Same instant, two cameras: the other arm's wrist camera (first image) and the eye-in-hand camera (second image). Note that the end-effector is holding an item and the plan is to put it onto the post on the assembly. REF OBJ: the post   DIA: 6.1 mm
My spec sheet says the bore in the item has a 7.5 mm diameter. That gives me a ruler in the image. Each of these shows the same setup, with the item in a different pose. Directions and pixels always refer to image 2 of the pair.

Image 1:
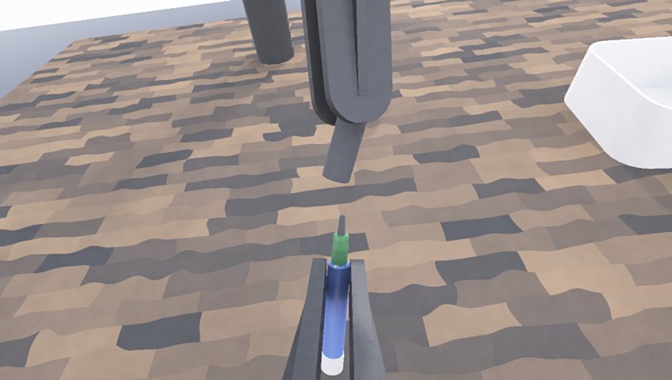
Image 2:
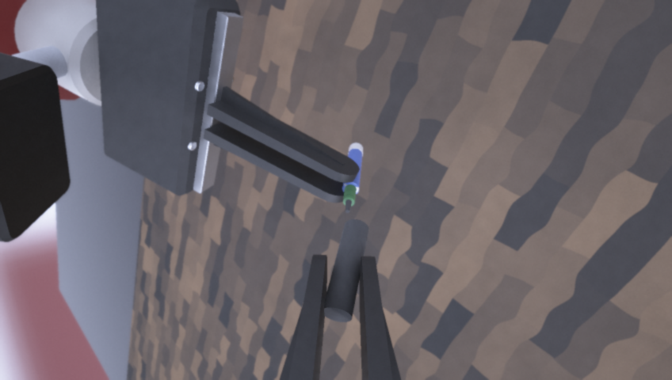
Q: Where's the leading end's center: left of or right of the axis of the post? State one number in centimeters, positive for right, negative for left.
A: 0.48
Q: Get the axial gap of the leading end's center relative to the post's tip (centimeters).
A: 1.25 cm

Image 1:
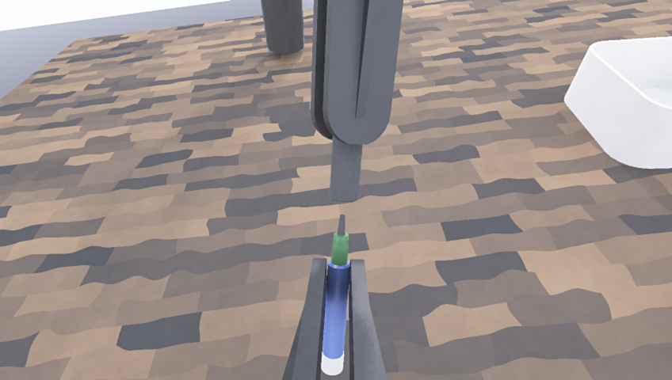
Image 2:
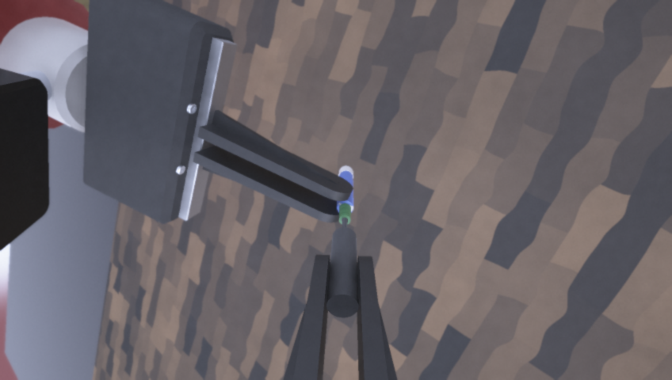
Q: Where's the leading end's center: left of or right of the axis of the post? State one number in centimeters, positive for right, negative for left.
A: 0.00
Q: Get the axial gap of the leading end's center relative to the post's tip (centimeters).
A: 0.62 cm

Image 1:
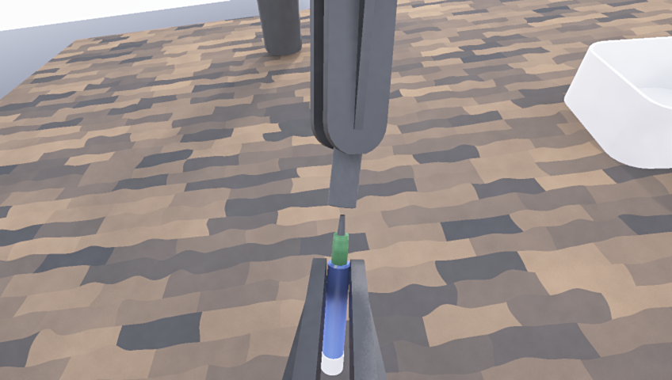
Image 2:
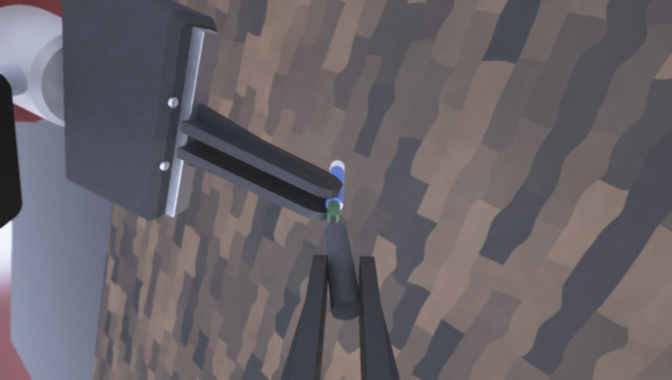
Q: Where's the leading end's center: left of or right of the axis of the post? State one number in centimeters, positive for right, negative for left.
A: 0.14
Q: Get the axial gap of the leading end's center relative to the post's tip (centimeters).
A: 0.29 cm
